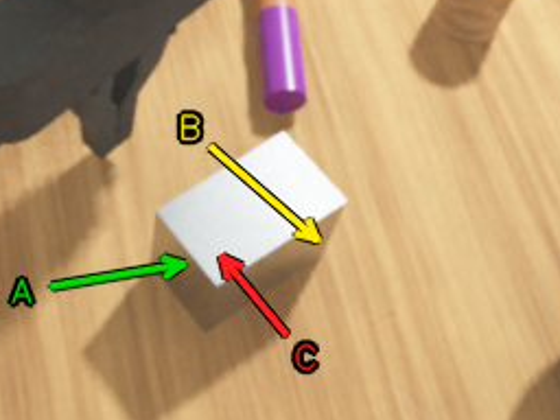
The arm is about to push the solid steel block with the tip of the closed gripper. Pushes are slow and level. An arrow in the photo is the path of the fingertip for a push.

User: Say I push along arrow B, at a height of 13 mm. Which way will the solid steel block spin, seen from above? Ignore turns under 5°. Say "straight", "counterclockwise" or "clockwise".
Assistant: clockwise
